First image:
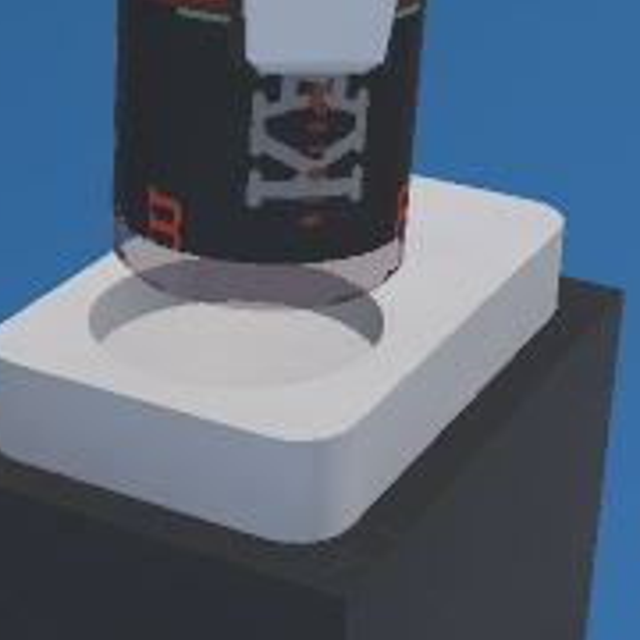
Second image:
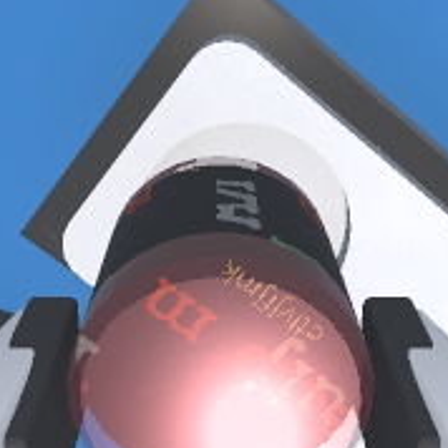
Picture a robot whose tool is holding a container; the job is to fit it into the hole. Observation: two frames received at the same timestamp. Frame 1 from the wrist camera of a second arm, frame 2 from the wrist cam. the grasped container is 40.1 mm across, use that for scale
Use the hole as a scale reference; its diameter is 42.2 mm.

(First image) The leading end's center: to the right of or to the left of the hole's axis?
right
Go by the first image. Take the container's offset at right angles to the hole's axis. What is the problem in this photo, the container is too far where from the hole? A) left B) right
B
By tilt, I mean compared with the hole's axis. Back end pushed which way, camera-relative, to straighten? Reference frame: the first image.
Toward the camera.
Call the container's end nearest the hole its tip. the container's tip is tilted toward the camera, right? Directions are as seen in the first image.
yes
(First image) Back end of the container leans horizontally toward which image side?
Right
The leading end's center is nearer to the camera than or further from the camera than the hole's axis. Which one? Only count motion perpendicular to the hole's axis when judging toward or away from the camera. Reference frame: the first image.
nearer
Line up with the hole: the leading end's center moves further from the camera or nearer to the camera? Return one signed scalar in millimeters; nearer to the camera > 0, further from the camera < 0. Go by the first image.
-3.6
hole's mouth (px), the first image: (236, 317)
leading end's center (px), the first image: (256, 259)
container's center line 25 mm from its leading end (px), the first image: (266, 84)
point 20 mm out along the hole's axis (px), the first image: (238, 187)
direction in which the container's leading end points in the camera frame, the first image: [-0.05, 0.91, 0.40]
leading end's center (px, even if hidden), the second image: (219, 260)
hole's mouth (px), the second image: (242, 231)
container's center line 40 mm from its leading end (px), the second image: (220, 371)
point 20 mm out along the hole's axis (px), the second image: (240, 267)
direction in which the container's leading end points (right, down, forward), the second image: [0.00, -0.45, 0.90]
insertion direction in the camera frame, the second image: [0.05, -0.40, 0.91]
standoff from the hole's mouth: 10.8 mm
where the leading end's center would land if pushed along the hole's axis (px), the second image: (221, 241)
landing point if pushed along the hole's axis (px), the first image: (255, 329)
